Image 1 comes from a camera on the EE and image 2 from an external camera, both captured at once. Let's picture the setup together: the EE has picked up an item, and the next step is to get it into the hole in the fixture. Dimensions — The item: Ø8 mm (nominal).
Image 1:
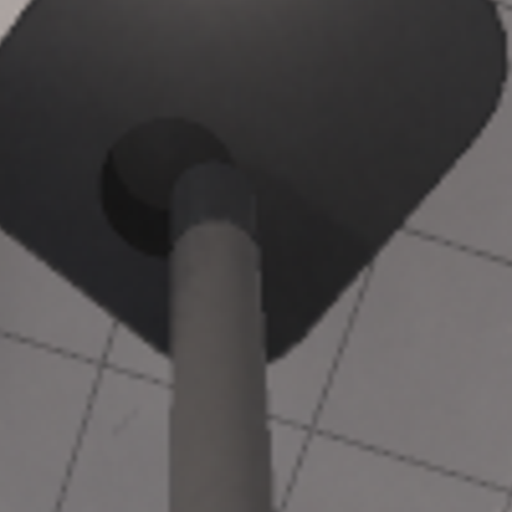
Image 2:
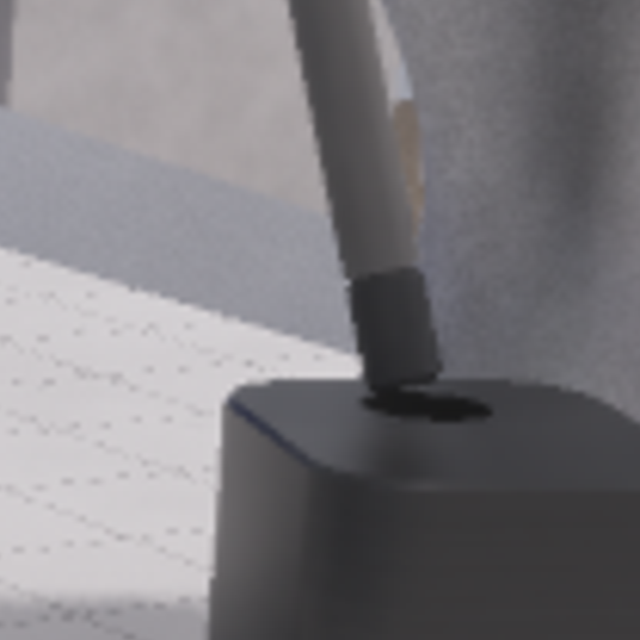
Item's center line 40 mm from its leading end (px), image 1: (220, 454)
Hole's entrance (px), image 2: (426, 406)
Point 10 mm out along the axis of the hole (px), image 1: (167, 210)
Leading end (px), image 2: (406, 388)
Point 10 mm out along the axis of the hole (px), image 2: (434, 308)
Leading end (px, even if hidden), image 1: (213, 194)

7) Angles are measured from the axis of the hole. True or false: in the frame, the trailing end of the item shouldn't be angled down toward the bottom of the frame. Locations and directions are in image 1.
True
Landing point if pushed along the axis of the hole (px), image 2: (404, 412)
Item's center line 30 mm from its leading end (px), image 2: (346, 89)
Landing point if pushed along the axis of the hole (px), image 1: (213, 189)
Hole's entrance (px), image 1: (169, 189)
